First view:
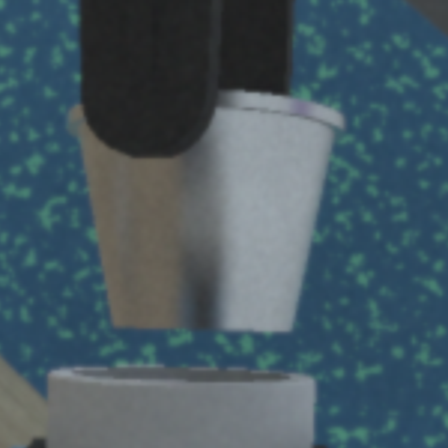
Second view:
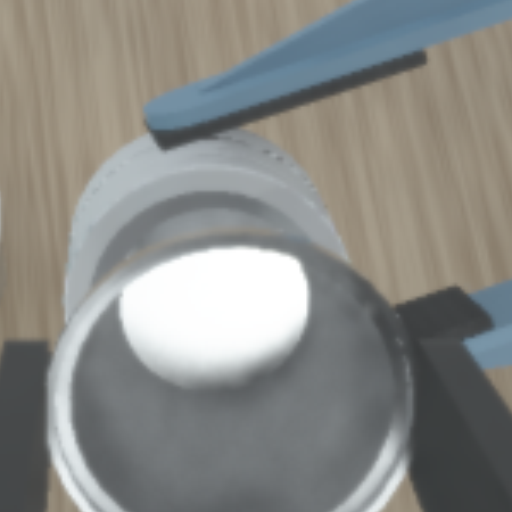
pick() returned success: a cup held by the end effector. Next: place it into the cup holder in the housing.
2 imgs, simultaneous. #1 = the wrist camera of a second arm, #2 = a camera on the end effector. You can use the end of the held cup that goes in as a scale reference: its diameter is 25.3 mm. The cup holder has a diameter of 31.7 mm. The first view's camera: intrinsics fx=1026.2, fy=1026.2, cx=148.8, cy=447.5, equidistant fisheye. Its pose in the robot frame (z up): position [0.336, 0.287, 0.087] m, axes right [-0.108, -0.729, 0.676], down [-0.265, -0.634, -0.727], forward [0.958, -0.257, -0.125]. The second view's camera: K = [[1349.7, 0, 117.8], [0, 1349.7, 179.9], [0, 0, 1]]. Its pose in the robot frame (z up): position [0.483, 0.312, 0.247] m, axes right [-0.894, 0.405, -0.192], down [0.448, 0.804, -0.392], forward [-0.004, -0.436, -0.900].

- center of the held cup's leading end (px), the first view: (202, 328)
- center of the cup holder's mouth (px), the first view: (181, 373)
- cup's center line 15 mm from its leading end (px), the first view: (204, 222)
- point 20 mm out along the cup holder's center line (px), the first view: (184, 234)
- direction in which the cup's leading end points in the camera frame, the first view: [-0.02, 0.99, 0.13]
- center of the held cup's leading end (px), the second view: (213, 303)
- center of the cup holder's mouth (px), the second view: (209, 306)
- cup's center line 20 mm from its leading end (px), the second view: (225, 370)
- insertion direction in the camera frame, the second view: [0.00, -0.29, 0.96]
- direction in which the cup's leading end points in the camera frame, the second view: [0.00, -0.29, 0.96]
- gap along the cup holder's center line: 7 mm
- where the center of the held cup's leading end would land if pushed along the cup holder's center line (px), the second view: (210, 284)
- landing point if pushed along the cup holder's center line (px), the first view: (201, 374)
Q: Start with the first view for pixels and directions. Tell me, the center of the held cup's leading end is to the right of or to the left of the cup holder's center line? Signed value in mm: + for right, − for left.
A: 3
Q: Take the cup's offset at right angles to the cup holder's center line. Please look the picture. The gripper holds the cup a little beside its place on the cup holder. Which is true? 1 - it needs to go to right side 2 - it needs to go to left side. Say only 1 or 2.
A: 2
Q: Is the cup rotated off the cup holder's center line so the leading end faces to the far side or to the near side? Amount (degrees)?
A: 0°
